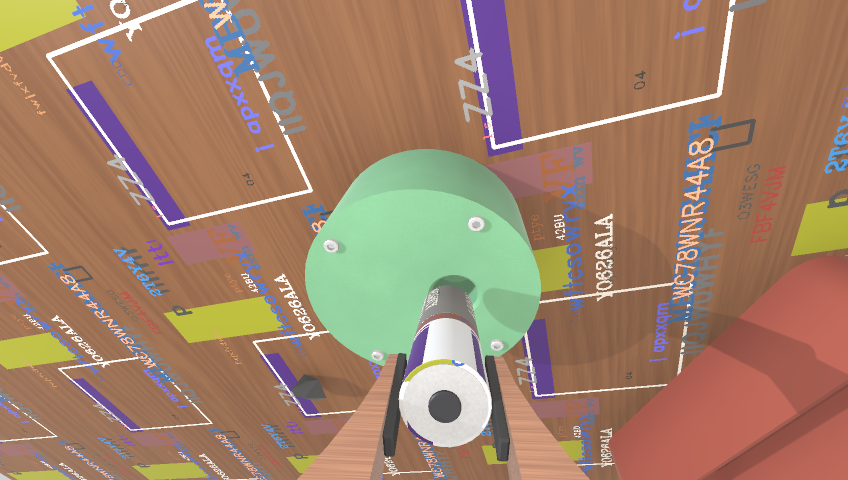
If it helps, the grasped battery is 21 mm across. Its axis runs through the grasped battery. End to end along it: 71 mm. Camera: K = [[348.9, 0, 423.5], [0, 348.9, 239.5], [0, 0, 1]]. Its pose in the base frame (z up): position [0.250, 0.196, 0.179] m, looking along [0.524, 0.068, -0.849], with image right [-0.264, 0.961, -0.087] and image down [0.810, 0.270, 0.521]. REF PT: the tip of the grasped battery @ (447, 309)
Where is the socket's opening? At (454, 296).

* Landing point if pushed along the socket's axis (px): (448, 285)
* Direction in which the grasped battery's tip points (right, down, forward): [0.08, -0.11, 0.99]
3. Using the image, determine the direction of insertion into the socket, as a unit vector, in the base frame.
[0.00, 0.00, -1.00]
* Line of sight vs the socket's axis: 41°
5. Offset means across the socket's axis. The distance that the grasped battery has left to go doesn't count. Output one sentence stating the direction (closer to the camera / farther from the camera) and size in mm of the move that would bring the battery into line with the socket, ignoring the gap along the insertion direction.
Move it 6 mm farther from the camera.
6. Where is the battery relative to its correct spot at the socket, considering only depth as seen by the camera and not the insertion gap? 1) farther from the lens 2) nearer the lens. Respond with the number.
2
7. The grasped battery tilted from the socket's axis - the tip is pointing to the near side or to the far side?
Far side
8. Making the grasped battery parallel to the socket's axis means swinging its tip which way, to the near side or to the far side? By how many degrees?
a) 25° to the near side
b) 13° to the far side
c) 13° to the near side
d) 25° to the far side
a
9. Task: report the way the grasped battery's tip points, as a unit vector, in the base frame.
[0.41, 0.11, -0.90]
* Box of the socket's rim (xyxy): [431, 277, 477, 313]
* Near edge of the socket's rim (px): (455, 277)
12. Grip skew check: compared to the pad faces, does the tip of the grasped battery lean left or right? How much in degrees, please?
1° right
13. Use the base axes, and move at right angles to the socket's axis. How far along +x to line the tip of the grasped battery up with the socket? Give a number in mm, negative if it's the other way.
5
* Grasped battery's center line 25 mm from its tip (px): (447, 331)
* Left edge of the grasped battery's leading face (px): (423, 308)
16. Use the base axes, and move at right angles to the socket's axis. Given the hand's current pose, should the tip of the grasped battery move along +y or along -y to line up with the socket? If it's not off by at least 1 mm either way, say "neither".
+y
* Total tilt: 25°
